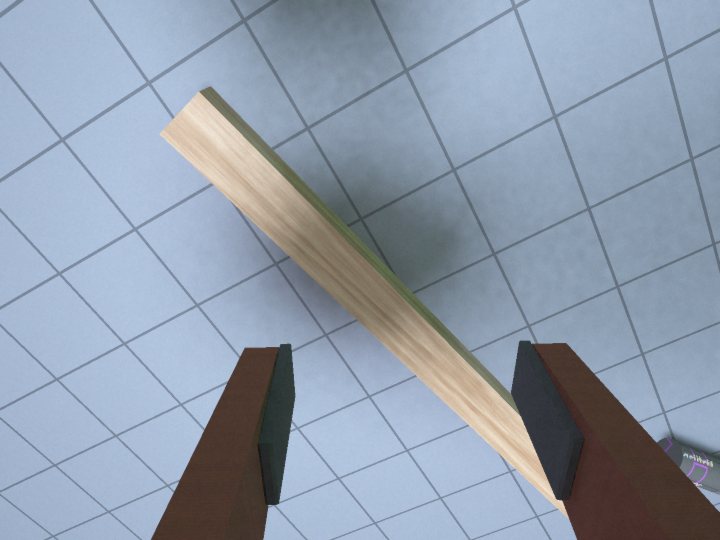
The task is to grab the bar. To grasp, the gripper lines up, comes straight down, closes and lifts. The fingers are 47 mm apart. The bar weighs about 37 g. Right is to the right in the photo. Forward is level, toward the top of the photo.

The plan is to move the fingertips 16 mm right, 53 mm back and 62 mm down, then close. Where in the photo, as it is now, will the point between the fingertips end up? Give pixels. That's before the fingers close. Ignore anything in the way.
(425, 379)

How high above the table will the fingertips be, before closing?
21 mm

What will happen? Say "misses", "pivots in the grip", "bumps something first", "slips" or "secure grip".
misses
